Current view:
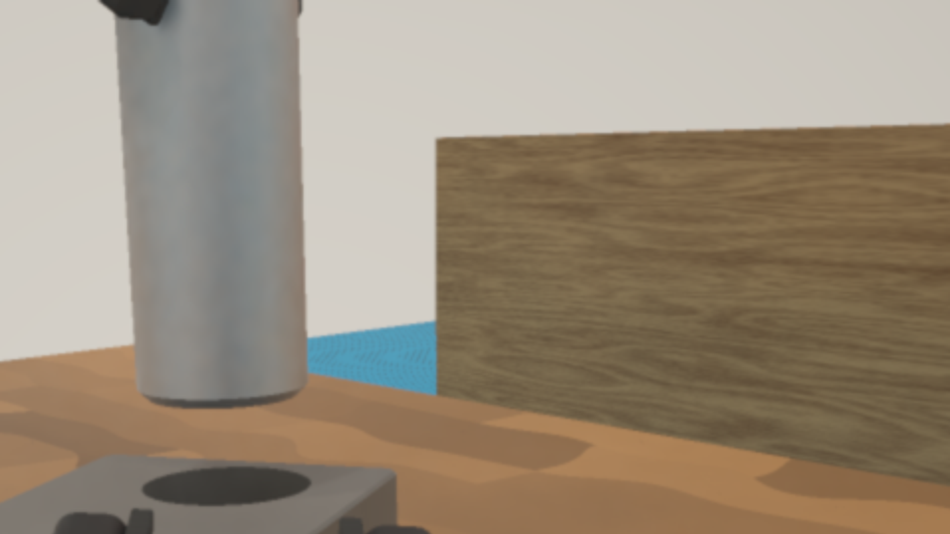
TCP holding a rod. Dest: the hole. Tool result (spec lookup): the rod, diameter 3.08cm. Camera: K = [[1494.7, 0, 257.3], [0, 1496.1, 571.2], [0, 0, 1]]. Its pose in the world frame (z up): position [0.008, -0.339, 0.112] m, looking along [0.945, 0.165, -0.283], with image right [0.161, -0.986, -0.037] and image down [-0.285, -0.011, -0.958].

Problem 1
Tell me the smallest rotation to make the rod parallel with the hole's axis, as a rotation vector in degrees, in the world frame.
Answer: [0, 0, 0]
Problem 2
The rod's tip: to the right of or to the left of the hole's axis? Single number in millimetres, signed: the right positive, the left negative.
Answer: 0.1
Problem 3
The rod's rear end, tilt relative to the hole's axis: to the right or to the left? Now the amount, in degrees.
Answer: 0.0°
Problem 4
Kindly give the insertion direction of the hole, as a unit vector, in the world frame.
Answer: [0.00, 0.00, -1.00]
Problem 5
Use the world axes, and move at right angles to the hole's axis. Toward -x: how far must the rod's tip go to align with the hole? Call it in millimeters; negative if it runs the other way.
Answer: -0.1
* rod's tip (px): (222, 395)
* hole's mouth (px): (226, 485)
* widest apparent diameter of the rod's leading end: 149 px
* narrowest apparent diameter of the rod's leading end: 25 px
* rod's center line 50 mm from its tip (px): (210, 104)
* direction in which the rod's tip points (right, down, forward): [0.04, 0.96, 0.28]
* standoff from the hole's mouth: 16.6 mm
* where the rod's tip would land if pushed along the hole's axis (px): (226, 485)
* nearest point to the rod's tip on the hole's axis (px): (222, 395)
